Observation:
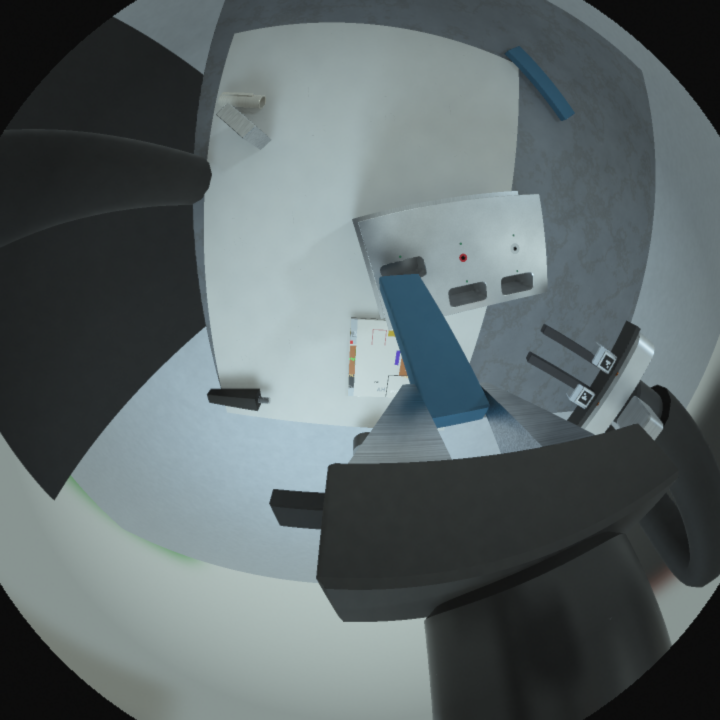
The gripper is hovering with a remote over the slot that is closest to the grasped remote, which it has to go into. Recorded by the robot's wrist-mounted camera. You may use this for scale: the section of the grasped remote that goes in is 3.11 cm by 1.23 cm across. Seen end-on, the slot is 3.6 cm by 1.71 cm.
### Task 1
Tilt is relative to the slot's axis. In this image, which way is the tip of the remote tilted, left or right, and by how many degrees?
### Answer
Left, 6 degrees
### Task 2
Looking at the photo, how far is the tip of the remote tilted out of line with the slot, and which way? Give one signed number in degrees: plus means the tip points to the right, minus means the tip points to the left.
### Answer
-6°
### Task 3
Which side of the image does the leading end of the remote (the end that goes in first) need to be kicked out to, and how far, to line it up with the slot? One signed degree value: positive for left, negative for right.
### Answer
-6°
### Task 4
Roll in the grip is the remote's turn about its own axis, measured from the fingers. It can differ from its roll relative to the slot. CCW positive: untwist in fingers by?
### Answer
-3°
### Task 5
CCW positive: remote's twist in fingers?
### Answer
+3°
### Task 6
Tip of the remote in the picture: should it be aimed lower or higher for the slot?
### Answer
lower
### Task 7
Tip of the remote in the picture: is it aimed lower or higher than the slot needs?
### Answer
higher
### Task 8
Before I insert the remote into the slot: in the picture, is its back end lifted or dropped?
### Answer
Dropped
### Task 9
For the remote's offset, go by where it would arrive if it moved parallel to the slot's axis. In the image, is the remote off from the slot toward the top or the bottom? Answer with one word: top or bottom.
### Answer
bottom
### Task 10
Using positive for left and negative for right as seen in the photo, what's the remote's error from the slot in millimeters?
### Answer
+4.7 mm
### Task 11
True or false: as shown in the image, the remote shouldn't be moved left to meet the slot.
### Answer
True
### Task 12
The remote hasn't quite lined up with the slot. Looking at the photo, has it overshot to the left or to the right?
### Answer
It has overshot to the left.
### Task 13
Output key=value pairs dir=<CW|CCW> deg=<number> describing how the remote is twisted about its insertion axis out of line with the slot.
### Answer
dir=CW deg=12
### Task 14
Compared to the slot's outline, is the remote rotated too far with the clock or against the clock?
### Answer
with
